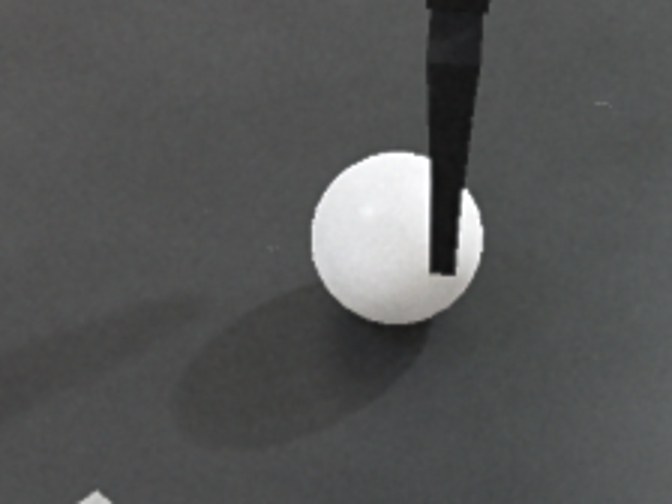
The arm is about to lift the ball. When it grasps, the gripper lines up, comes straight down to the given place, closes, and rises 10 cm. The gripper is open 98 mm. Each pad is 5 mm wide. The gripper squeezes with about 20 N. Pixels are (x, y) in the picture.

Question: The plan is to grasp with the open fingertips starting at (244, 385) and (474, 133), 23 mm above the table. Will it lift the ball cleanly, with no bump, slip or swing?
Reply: Yes.
